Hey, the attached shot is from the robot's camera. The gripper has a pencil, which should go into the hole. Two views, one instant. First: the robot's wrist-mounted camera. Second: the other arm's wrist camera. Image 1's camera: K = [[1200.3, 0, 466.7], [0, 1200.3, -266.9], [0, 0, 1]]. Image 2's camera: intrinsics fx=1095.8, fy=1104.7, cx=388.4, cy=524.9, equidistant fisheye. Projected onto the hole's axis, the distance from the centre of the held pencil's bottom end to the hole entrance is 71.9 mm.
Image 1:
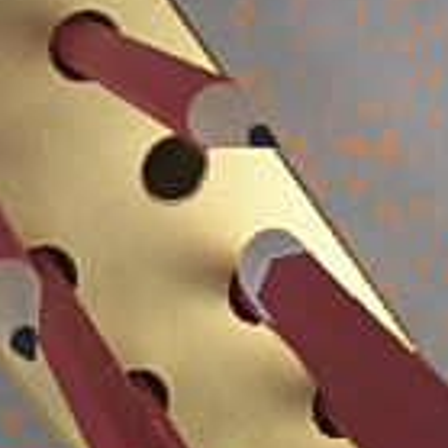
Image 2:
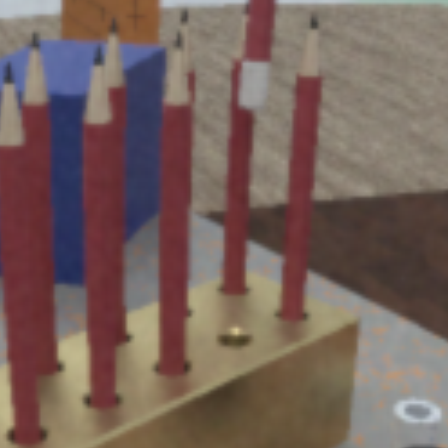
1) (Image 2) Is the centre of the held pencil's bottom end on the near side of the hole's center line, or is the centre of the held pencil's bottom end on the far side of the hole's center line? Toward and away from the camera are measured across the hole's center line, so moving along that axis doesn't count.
far side
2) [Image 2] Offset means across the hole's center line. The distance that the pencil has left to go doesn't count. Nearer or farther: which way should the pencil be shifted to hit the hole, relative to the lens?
Nearer
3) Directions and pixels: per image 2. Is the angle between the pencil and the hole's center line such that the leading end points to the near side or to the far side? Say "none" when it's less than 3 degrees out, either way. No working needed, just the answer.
near side
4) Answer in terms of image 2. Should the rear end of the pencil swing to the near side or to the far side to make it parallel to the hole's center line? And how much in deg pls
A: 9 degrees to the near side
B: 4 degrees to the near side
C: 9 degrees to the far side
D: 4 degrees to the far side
A
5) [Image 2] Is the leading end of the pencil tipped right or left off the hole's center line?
left
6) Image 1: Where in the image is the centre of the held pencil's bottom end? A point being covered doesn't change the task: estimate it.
(270, 262)
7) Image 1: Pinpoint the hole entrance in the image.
(175, 169)
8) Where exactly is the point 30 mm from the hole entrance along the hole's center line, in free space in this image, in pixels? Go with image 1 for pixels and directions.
(224, 206)
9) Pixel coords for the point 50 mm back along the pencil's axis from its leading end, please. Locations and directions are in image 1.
(376, 386)
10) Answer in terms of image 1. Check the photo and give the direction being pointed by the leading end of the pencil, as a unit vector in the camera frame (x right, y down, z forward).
[-0.32, 0.21, 0.92]
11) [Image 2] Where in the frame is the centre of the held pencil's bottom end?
(251, 109)
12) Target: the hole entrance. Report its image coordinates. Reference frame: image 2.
(234, 338)
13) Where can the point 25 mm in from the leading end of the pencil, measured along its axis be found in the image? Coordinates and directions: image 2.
(260, 24)
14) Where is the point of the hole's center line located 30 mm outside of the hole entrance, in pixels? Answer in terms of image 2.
(238, 249)
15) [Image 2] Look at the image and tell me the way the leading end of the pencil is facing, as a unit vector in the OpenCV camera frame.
[-0.12, 0.89, 0.44]
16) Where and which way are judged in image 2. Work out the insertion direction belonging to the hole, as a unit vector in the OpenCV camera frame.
[-0.10, 0.80, 0.59]
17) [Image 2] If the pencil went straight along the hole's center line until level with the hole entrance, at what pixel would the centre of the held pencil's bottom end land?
(240, 328)
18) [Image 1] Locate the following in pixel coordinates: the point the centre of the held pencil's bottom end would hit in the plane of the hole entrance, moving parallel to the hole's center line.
(136, 155)
